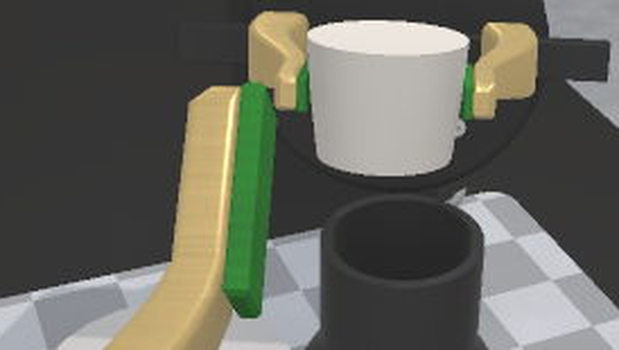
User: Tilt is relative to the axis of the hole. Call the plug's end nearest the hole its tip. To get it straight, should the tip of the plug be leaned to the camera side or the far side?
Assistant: Lean it 13.0° to the far side.
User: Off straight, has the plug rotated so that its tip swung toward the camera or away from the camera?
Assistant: Toward the camera
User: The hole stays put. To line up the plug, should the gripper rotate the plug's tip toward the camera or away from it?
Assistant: Rotate the tip 13.0° away from the camera.
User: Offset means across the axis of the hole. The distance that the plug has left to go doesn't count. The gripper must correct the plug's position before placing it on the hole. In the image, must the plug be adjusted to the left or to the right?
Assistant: To the right
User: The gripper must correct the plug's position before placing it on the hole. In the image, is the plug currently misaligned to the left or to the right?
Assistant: To the left
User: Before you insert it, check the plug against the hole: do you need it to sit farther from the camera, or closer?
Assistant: Farther
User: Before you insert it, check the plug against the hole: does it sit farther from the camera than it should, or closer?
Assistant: Closer
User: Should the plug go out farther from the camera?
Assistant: Yes
